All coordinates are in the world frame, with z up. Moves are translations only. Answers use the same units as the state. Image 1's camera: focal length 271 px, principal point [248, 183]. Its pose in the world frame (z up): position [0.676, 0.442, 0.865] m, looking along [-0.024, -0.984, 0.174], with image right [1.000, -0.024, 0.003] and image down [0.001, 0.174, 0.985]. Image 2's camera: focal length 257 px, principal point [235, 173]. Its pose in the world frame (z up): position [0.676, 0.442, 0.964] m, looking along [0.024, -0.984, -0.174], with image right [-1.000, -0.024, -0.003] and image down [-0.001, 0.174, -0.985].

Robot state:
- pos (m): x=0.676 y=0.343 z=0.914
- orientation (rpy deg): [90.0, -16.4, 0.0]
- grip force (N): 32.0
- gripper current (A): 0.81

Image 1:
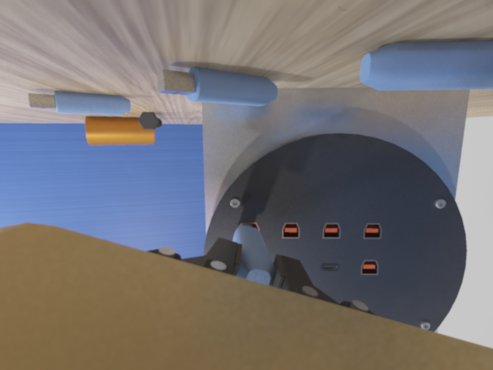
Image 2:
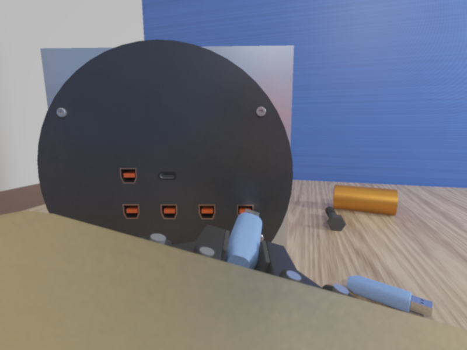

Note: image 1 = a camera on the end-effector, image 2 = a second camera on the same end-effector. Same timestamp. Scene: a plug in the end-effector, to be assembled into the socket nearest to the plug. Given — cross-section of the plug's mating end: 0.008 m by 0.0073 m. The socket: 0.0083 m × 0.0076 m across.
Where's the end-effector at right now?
x=0.676 y=0.343 z=0.914
